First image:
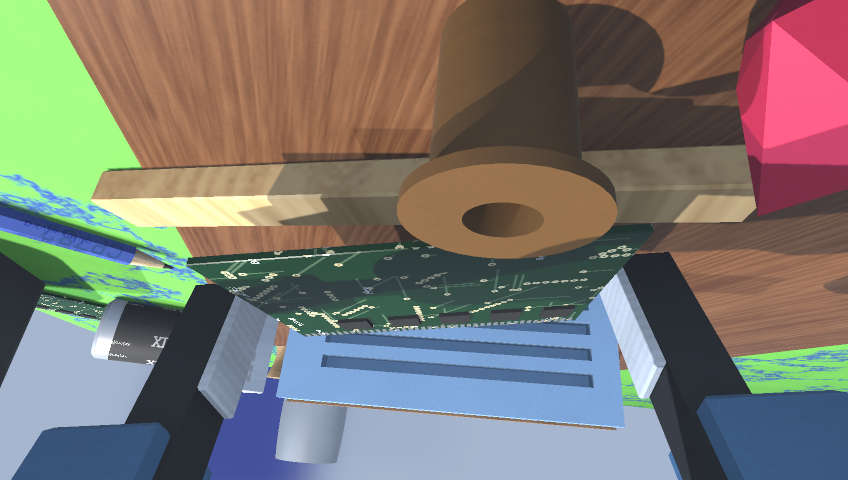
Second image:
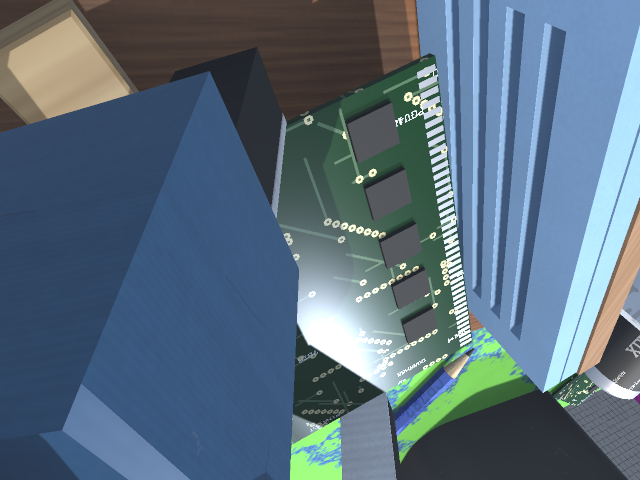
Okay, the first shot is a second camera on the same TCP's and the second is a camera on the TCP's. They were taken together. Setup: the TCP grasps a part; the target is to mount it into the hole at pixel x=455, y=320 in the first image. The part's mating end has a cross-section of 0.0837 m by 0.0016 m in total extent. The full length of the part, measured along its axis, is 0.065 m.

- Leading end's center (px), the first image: [437, 326]
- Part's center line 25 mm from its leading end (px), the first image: [430, 304]
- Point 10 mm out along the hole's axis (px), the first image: [454, 313]
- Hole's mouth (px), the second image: [478, 188]
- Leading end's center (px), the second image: [456, 232]
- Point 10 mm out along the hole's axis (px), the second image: [441, 208]
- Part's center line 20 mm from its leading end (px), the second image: [379, 273]
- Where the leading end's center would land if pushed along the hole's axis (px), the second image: [489, 214]
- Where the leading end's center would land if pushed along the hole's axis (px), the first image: [439, 331]

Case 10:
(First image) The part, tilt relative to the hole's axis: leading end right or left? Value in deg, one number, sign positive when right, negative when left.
0

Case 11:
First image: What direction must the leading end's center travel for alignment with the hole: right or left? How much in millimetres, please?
5.5 mm right

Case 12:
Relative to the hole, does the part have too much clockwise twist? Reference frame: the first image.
No.

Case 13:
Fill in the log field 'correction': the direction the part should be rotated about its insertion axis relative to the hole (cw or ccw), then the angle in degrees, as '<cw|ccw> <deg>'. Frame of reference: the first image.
cw 7

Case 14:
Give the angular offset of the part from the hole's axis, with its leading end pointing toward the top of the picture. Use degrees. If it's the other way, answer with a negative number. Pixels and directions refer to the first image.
-1

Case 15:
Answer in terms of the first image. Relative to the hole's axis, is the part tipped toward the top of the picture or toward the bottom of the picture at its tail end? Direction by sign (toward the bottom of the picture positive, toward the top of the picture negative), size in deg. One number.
-1

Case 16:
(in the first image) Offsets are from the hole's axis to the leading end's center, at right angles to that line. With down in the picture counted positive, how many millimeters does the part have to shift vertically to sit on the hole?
-3.6 mm

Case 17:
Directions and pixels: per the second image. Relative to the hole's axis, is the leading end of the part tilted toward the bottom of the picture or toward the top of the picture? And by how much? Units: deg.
1 degree down
